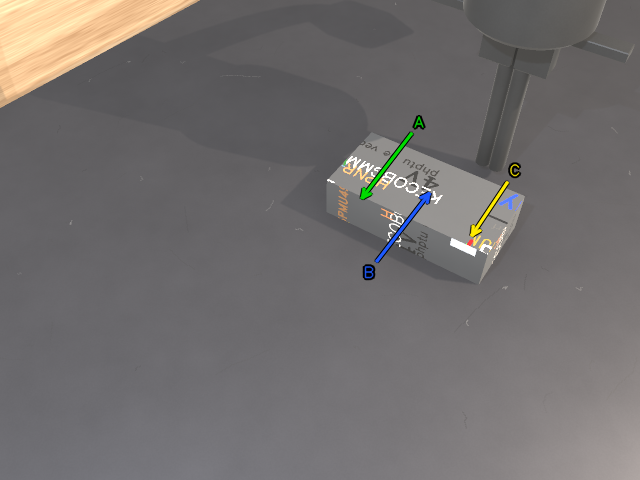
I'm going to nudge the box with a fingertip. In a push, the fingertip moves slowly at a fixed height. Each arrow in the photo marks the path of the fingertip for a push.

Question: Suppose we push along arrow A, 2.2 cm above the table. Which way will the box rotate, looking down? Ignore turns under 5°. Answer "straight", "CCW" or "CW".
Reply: CCW
